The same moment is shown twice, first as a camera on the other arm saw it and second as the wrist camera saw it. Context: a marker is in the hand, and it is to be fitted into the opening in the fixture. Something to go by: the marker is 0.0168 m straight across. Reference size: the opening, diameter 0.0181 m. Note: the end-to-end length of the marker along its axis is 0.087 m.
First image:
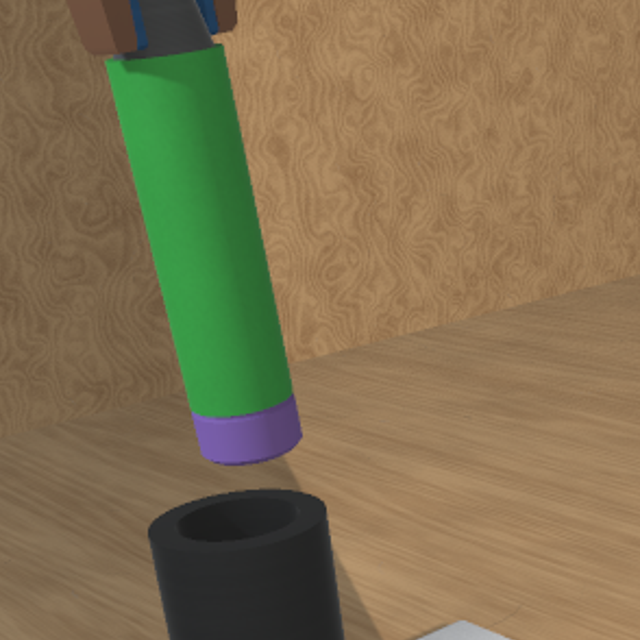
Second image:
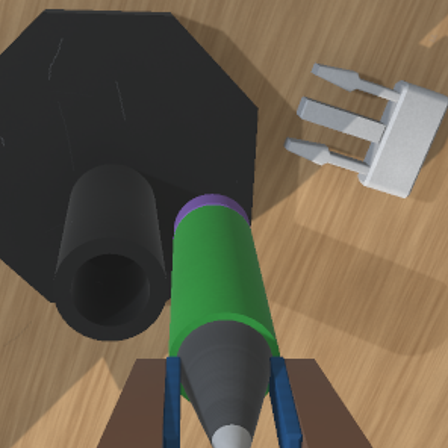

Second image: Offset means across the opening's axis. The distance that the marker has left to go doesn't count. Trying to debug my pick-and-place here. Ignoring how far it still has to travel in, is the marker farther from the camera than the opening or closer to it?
Closer

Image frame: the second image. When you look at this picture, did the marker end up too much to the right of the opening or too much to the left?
right

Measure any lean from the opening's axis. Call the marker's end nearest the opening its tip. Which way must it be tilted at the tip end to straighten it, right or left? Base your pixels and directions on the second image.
left

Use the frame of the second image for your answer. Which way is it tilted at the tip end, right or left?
right

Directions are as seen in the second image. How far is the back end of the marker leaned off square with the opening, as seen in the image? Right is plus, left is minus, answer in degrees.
-4.6°
